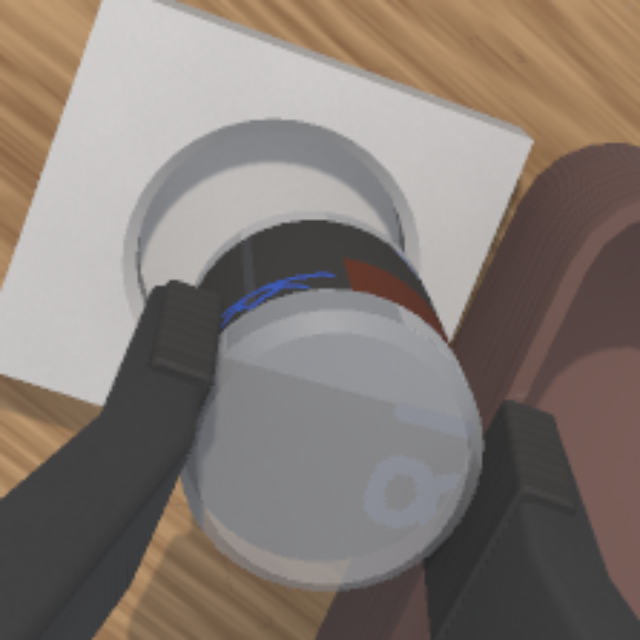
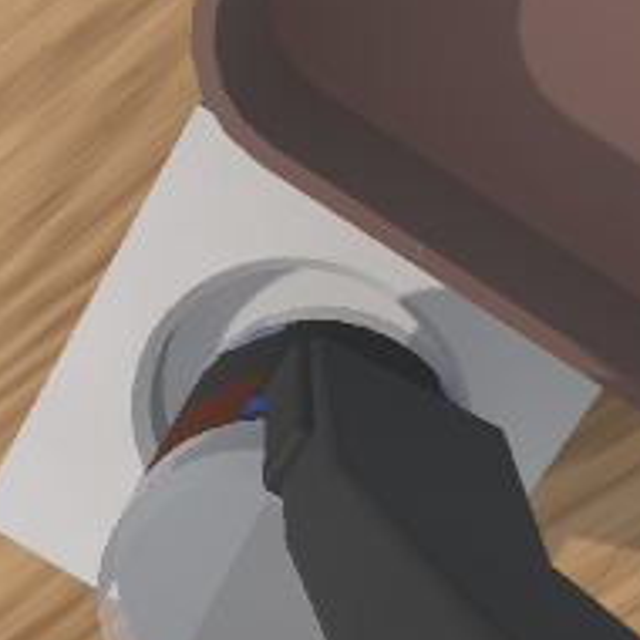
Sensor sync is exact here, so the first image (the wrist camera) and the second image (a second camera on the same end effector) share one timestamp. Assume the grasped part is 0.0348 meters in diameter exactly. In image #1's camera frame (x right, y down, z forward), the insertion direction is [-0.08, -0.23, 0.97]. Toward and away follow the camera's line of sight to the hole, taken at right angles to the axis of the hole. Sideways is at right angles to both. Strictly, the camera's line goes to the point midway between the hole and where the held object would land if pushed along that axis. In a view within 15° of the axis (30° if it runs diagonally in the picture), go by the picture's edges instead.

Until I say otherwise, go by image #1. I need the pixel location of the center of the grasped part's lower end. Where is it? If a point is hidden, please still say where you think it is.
[307, 324]

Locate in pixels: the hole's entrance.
[272, 265]

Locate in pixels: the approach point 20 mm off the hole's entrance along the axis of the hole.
[278, 305]

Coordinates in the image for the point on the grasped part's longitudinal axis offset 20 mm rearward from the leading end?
[317, 375]

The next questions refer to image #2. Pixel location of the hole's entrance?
[299, 423]

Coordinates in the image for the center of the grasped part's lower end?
[331, 437]

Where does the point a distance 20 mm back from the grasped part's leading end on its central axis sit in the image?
[307, 507]

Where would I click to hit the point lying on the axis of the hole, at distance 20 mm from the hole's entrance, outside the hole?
[271, 487]

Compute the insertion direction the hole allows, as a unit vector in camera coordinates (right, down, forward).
[0.17, -0.31, 0.93]

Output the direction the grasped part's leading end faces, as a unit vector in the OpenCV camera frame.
[0.16, -0.32, 0.94]

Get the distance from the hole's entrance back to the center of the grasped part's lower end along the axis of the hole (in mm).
12

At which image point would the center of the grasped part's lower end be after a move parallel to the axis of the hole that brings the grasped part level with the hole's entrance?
[345, 400]

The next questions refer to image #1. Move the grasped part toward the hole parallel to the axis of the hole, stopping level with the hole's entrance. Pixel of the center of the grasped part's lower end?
[302, 298]

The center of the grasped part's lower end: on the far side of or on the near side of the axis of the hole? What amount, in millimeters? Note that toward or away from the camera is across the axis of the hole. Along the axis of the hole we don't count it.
6 mm to the far side

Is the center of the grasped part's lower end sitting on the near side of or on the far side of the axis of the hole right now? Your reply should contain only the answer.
far side

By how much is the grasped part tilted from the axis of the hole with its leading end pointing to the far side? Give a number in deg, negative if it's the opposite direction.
-1
